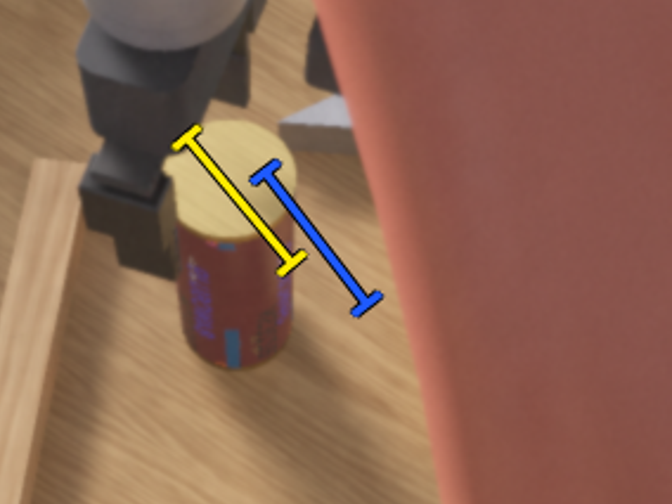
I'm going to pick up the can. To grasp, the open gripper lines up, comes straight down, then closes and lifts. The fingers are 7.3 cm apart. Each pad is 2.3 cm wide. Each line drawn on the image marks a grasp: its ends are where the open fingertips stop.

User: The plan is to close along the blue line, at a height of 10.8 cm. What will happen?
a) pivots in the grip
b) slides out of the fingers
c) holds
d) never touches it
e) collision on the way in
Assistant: e
